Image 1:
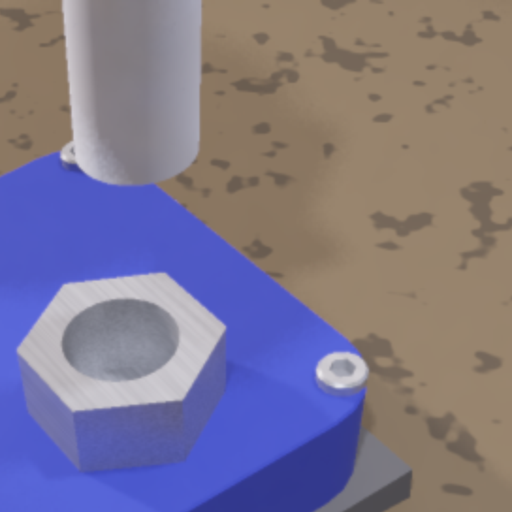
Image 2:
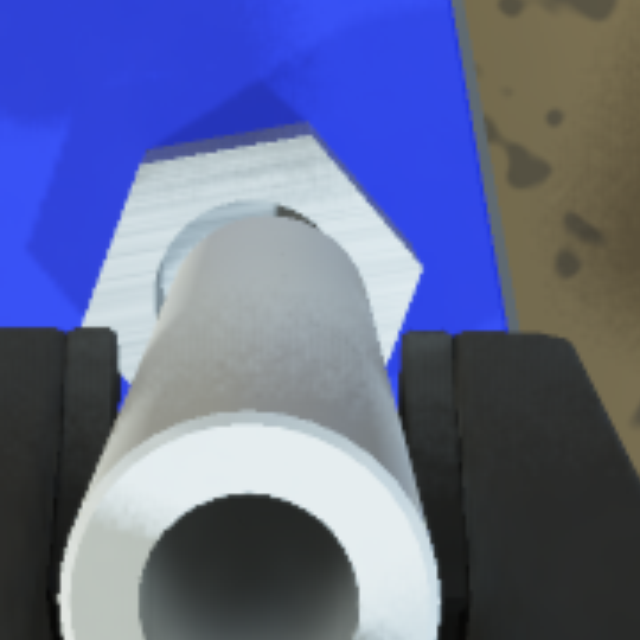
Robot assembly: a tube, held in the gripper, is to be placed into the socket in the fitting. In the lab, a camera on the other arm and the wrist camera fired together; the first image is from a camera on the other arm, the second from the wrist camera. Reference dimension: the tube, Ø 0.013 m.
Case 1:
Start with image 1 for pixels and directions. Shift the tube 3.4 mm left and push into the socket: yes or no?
Yes. It's already straight, so go ahead.
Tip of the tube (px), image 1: (136,148)
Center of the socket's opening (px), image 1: (120,338)
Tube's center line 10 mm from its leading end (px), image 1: (133,60)
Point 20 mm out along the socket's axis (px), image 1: (108,208)
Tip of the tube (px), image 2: (268,317)
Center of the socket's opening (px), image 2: (251,297)
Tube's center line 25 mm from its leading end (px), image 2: (263,384)
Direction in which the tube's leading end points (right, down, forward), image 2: [0.05, -0.03, 1.00]
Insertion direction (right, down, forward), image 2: [0.04, -0.07, 1.00]
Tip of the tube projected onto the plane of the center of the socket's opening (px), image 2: (267,255)
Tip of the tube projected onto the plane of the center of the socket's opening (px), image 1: (147,335)
